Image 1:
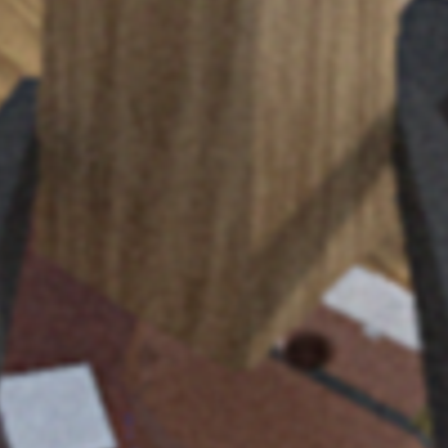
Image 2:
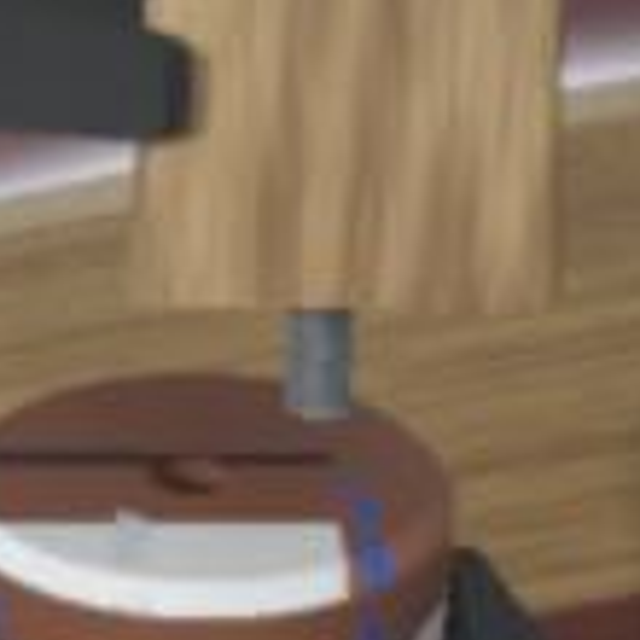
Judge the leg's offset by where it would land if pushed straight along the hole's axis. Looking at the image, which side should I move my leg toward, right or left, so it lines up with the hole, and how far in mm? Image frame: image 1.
Right, 12 mm

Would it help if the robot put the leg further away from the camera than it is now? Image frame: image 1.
No
